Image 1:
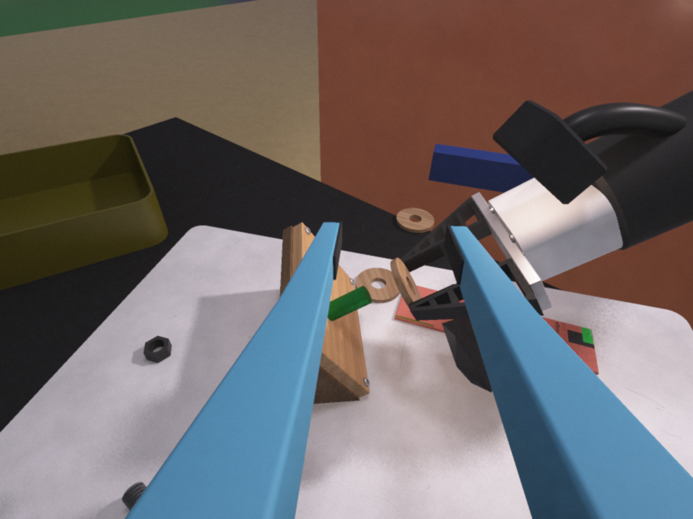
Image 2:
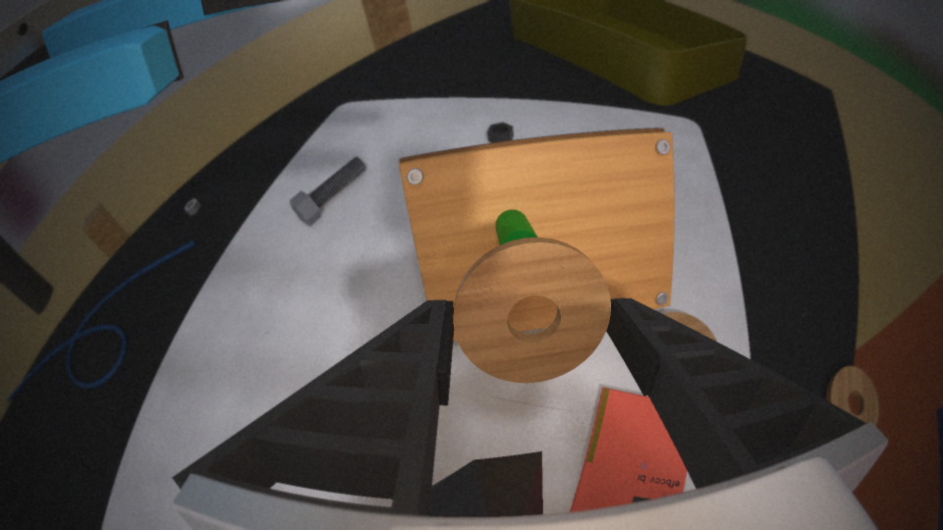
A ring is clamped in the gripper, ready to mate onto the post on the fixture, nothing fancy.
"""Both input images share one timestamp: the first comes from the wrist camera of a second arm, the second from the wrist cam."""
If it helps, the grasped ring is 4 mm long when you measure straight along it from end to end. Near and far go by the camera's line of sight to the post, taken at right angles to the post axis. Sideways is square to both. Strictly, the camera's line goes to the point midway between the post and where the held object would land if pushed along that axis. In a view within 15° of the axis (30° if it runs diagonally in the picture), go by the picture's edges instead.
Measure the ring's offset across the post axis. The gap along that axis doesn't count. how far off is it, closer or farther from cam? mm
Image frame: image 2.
farther, 8.2 mm

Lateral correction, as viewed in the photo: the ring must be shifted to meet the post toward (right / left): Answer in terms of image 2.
Right
